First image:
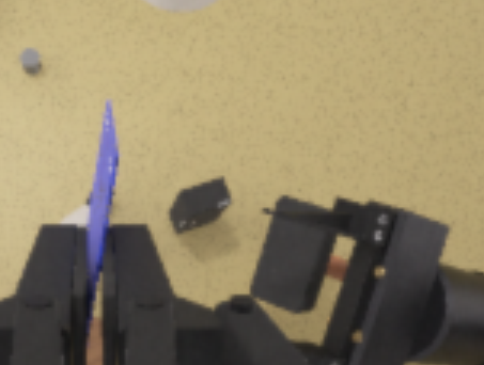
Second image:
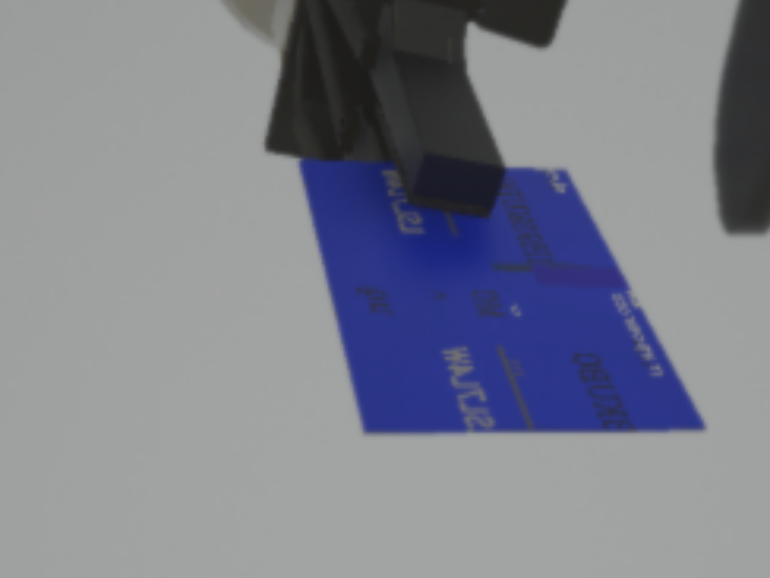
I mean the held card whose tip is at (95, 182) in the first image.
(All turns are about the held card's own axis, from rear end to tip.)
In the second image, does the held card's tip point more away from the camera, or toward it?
Toward
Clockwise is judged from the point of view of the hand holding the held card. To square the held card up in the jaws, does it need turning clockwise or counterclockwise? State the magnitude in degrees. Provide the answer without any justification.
Counterclockwise, 9°
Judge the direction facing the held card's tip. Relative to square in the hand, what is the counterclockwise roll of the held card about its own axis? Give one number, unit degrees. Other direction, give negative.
9
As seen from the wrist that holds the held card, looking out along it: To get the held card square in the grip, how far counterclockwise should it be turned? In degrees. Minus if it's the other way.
9
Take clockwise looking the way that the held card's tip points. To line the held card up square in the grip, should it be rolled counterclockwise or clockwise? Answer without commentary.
Counterclockwise
